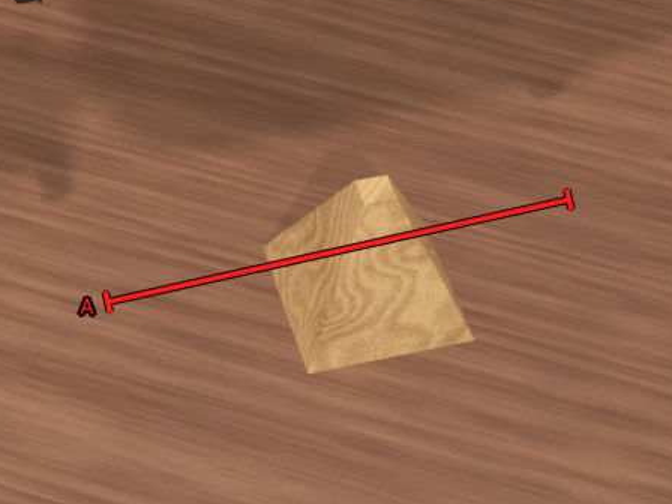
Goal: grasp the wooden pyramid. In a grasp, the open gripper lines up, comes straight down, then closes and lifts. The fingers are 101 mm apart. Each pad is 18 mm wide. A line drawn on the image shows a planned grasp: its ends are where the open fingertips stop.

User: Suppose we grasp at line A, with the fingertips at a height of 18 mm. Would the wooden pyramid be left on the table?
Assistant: No.
